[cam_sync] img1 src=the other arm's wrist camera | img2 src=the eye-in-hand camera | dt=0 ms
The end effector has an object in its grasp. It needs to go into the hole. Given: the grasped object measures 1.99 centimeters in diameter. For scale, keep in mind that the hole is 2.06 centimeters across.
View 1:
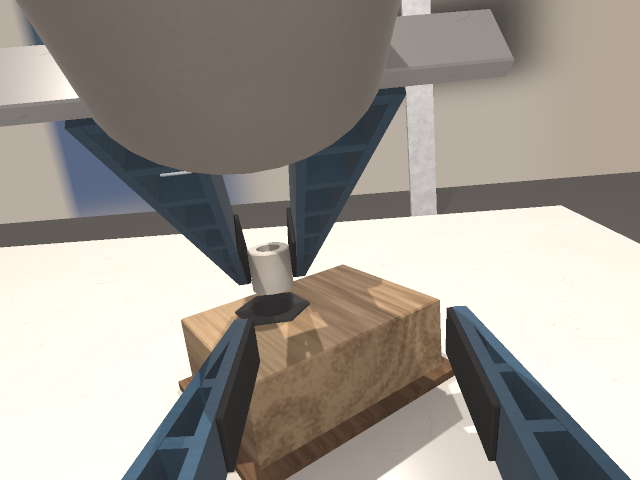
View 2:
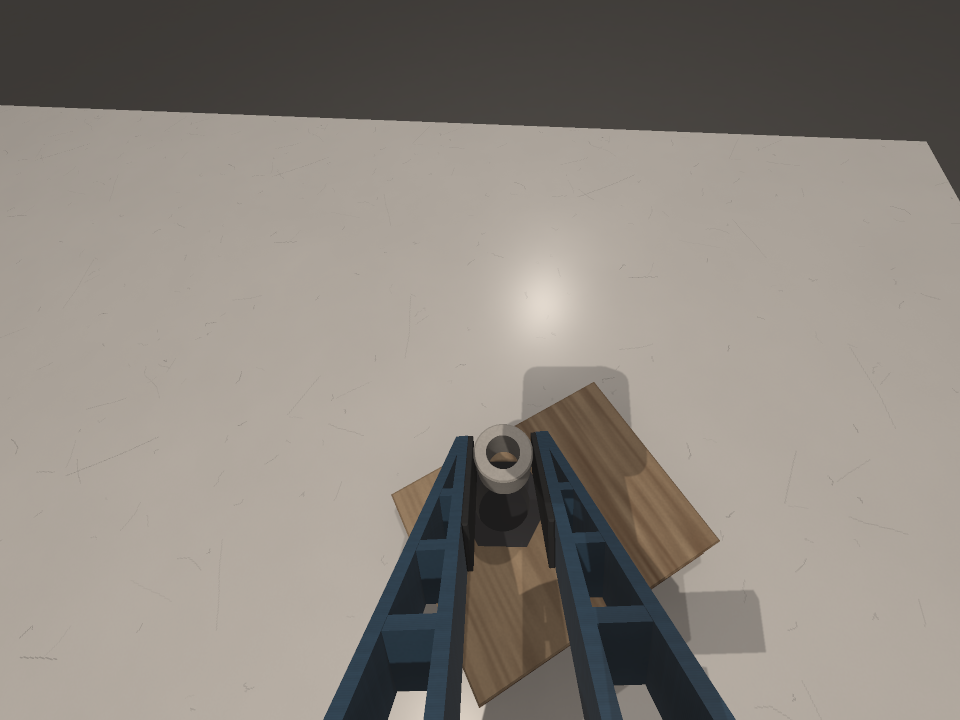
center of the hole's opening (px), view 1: (272, 306)
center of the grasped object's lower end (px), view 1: (273, 286)
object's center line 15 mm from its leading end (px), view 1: (269, 257)
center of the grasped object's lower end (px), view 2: (503, 466)
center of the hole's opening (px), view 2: (502, 501)
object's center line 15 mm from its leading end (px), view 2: (503, 455)
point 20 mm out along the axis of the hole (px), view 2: (500, 491)
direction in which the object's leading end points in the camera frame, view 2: [0.08, 0.48, 0.87]
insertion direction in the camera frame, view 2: [0.08, 0.48, 0.87]
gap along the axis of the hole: 5.3 mm
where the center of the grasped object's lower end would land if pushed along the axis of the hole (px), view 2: (504, 470)
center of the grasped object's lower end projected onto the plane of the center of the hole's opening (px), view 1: (274, 296)
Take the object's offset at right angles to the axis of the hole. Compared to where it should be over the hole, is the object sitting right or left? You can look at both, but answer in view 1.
right
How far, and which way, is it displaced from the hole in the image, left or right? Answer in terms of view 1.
1.8 mm right
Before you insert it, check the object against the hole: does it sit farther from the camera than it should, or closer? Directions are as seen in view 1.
Farther
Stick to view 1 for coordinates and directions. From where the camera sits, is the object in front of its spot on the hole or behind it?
behind
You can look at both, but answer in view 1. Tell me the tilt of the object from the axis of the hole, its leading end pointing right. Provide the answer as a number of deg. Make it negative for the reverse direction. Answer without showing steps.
0
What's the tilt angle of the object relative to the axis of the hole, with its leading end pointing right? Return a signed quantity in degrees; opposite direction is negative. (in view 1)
0
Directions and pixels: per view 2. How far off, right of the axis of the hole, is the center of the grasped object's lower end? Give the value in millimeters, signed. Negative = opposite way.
+1.2
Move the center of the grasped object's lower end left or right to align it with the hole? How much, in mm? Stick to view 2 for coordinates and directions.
left, 1.2 mm
